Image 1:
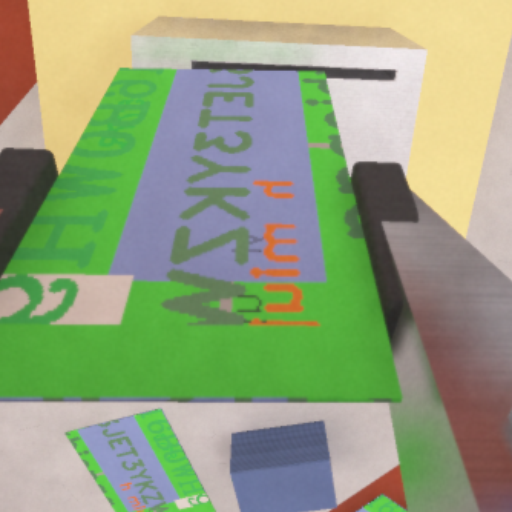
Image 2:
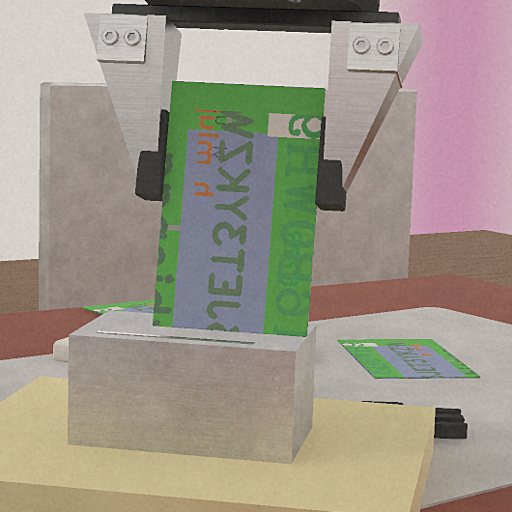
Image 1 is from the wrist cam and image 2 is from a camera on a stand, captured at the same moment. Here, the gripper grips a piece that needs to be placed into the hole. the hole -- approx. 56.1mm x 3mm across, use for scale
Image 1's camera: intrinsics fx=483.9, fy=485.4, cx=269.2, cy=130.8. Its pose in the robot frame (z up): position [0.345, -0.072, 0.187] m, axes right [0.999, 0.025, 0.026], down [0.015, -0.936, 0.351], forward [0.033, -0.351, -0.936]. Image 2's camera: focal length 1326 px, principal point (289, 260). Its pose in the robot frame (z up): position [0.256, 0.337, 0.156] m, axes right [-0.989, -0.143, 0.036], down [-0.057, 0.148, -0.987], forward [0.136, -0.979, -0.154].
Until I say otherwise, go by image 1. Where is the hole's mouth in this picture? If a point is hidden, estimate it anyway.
(294, 71)
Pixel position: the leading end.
(222, 70)
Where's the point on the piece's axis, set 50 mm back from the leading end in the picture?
(203, 195)
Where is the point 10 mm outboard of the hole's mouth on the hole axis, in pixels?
(297, 80)
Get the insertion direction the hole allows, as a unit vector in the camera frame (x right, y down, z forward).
[-0.03, -0.35, 0.94]
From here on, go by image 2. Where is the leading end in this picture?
(229, 331)
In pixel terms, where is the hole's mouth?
(174, 337)
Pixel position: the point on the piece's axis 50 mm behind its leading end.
(240, 187)
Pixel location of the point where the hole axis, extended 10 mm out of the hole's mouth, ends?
(175, 309)
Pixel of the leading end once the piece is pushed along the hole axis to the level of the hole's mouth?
(228, 341)
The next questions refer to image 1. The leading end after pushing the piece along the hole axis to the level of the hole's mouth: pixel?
(223, 67)
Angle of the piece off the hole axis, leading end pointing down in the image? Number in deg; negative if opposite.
-13
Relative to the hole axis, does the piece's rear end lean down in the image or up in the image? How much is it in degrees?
down, 13°
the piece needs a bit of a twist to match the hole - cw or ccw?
cw
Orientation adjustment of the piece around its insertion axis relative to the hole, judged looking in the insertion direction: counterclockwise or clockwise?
clockwise
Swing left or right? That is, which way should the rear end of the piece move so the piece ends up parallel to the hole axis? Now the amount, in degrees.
right, 1°
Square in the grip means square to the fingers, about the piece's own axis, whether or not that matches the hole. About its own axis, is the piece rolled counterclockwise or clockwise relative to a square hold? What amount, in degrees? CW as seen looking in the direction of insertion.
counterclockwise, 2°
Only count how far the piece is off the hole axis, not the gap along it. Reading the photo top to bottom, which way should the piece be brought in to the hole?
Toward the bottom
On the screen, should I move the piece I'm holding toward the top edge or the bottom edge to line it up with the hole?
bottom
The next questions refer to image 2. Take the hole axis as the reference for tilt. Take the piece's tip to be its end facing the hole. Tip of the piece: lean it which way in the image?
Right
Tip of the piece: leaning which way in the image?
Left
